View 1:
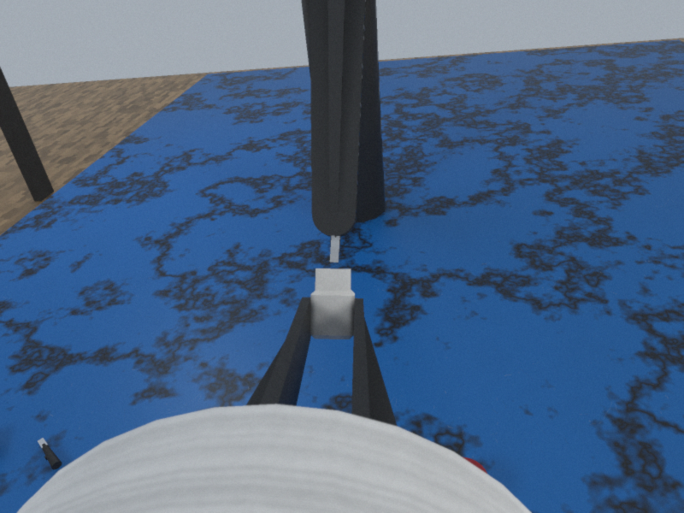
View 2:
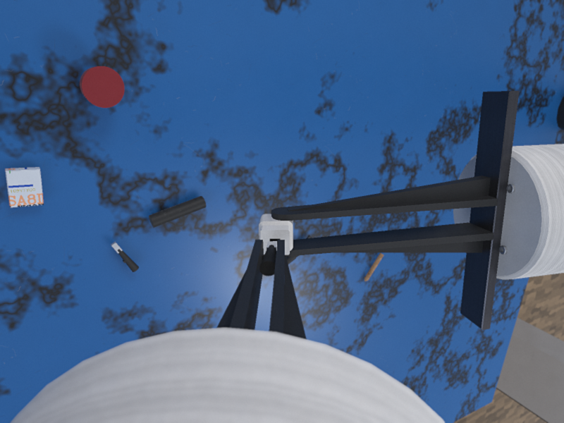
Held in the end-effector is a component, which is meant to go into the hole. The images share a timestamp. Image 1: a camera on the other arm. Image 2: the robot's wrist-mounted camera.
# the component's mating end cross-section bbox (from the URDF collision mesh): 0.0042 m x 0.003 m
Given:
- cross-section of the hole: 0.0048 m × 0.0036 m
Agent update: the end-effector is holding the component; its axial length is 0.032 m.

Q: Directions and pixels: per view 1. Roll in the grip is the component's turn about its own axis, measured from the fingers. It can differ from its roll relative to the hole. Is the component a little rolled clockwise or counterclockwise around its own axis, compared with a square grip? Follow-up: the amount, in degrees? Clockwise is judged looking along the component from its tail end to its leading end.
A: 2 degrees counterclockwise
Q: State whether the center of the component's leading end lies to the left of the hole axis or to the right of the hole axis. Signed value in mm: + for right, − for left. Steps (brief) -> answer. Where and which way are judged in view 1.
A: Leading end at (334, 262), hole at (333, 268)
Gap along the axis ≈ 2.3 mm
Pushed straight in, it lands at (333, 268)
Its miss has a component of 0.1 px right
Scale that way ≈ 2.81 px/mm
Offset = 0.1 / 2.81 = 0.0 mm
Answer: 0.0
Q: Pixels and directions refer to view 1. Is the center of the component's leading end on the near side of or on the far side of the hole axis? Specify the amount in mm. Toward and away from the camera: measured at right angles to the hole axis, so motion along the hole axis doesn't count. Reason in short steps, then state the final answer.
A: View 1: leading end at (334, 262), hole at (333, 268)
View 2: leading end at (272, 244), hole at (275, 242)
Let g be the gap along the axis, d the offset away from view 1's camera, and s the offset to the right in view 1
s ≈ 0.0 mm
In view 1 it looks 2.4 mm out along the axis: 1.0 g + 0.01 d = 2.4
In view 2 it looks -1.0 mm across the axis (right is positive): -0.98 d - 0.18 s = -1.0
Solving: g = 2.4 mm, d = 1.0 mm
Answer: 1.0 mm to the far side
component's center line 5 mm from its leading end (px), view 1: (334, 248)
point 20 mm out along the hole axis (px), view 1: (334, 212)
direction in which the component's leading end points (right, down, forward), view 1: [-0.06, 1.00, -0.01]
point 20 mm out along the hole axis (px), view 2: (273, 258)
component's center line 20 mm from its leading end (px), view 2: (270, 258)
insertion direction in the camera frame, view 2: [0.03, -0.26, 0.97]
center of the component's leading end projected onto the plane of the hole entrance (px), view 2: (272, 242)
